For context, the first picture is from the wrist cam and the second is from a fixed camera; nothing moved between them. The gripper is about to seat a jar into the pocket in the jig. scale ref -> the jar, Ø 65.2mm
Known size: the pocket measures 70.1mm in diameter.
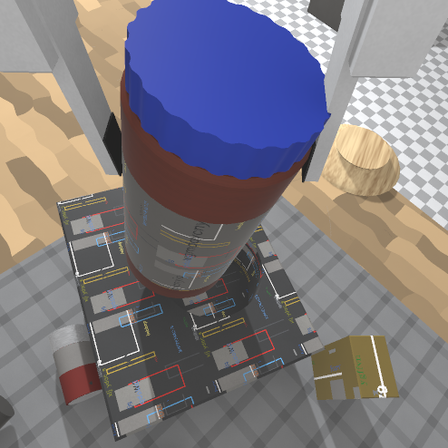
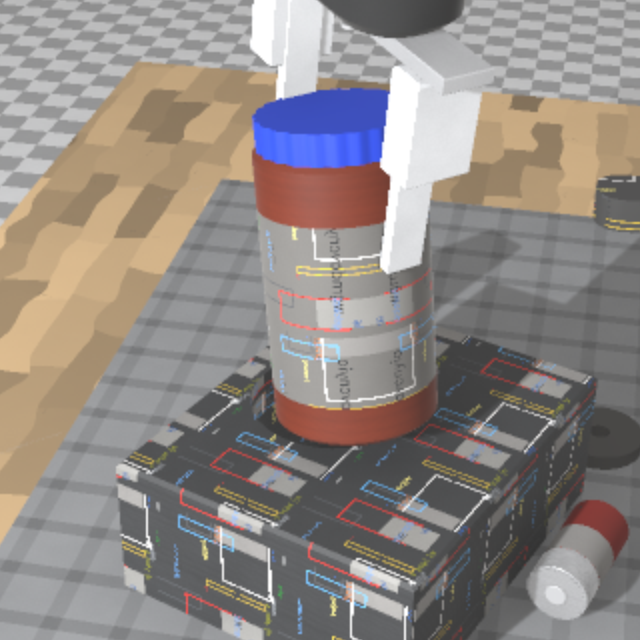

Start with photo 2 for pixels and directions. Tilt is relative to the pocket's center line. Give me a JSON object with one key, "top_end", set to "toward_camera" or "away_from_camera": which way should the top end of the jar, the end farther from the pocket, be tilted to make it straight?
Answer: {"top_end": "toward_camera"}
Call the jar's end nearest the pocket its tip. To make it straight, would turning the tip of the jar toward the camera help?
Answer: No
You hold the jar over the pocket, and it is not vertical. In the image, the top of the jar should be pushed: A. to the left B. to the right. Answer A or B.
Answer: B
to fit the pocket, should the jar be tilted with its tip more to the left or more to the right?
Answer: left
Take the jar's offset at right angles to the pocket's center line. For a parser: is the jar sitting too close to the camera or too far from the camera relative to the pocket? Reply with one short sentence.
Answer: It is too close to the camera.
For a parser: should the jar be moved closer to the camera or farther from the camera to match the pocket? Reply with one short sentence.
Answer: It should be moved farther from the camera.
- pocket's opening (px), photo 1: (212, 267)
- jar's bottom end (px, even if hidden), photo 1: (177, 251)
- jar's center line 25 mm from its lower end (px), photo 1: (183, 232)
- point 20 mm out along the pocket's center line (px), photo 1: (214, 254)
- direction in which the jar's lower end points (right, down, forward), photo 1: [-0.26, 0.37, 0.89]
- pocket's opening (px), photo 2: (334, 398)
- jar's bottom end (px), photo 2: (356, 408)
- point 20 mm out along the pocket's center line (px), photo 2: (334, 358)
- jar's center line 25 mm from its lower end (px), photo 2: (353, 352)
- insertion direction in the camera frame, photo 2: [-0.02, 0.85, 0.53]
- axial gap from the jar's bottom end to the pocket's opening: 10.5 mm
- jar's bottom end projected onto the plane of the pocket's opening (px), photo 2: (356, 430)
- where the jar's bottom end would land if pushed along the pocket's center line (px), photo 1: (178, 258)
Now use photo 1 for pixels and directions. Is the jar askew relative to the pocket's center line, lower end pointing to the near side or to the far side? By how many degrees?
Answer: 0°
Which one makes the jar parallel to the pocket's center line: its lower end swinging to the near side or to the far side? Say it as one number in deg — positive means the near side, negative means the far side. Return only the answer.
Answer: 0
